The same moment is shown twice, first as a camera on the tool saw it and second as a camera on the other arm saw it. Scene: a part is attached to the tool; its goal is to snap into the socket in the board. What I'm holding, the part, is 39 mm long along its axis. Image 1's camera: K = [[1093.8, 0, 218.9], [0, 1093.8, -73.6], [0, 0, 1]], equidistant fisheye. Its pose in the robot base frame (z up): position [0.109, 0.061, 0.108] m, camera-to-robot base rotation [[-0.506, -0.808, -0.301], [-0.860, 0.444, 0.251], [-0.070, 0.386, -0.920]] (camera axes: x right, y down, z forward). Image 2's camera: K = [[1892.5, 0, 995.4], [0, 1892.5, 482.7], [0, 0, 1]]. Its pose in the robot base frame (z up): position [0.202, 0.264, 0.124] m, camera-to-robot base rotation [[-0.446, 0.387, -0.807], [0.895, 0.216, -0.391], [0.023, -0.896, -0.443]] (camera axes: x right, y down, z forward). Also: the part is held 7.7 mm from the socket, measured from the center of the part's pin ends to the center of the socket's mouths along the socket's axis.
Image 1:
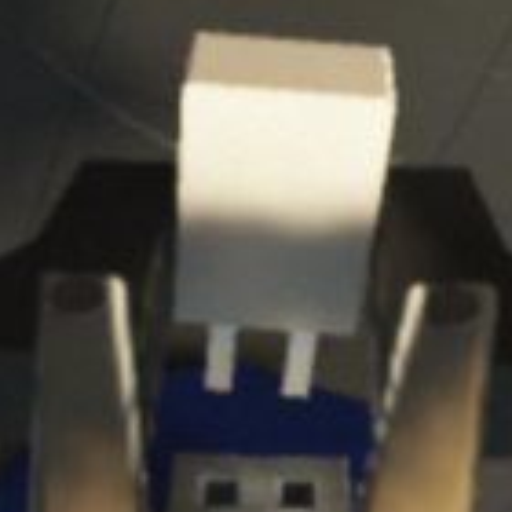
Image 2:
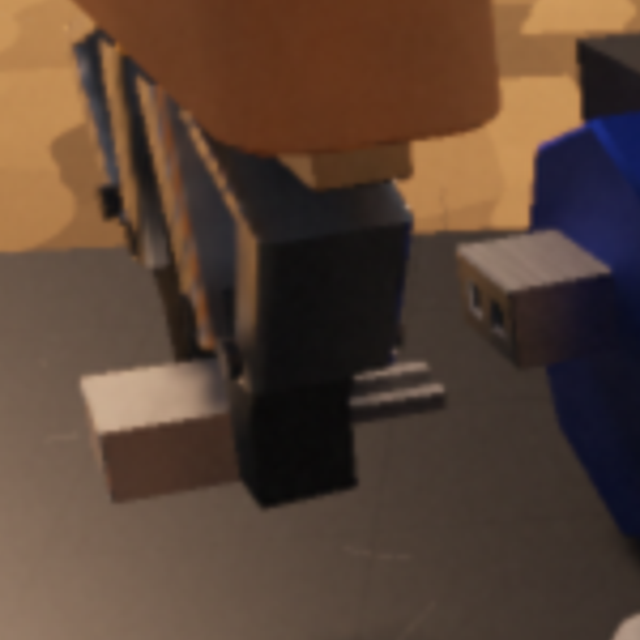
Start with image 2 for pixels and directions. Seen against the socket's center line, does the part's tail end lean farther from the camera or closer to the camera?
Farther

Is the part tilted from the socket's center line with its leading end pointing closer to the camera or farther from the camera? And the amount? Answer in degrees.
4° closer

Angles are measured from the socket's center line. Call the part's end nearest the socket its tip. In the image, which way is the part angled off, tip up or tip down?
Tip down

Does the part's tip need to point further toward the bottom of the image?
No

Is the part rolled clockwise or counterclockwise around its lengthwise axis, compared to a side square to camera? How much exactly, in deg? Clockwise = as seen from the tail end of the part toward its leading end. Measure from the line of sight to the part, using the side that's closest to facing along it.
24° clockwise

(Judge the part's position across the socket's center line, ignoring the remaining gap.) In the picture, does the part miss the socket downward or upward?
It misses downward in the picture.

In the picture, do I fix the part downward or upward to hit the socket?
Fix it upward in the picture.

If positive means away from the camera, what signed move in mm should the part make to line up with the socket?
-2.8 mm

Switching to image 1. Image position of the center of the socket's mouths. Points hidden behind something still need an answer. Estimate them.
x=258, y=491

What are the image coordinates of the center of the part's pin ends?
x=257, y=383

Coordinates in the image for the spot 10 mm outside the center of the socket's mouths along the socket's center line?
x=258, y=430

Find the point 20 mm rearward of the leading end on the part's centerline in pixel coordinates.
x=272, y=241

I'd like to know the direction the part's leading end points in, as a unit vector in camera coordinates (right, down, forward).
[-0.05, 0.91, 0.41]

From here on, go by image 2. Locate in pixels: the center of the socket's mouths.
x=485, y=307

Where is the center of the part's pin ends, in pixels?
x=434, y=384

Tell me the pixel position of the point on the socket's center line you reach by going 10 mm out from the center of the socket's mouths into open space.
x=407, y=322

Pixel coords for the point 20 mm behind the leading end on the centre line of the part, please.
x=269, y=411

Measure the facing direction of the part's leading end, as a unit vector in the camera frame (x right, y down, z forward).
[0.87, -0.19, 0.46]

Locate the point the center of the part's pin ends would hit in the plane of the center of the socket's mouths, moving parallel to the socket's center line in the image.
x=493, y=372

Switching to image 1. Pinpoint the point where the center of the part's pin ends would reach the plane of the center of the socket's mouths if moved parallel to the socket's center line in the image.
x=257, y=431

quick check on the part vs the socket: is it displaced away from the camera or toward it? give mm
away from the camera, 8.7 mm

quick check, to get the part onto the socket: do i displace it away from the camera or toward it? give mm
toward the camera, 8.7 mm
